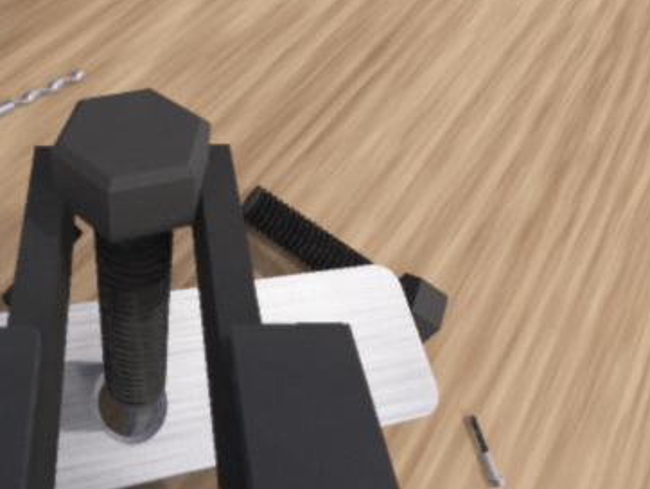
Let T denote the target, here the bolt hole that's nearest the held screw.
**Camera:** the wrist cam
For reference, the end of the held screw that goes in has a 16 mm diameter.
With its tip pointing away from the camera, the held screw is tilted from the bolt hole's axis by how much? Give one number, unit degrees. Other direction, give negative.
7.1
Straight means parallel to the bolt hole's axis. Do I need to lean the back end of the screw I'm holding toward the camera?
No.
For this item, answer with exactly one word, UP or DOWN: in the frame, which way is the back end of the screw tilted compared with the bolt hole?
UP
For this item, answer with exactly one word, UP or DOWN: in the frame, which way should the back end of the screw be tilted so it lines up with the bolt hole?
DOWN
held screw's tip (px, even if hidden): (135, 380)
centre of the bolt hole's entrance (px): (130, 401)
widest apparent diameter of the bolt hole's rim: 68 px
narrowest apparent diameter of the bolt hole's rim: 60 px
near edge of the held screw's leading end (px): (109, 393)
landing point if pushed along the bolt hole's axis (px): (126, 384)
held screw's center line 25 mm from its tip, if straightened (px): (169, 362)
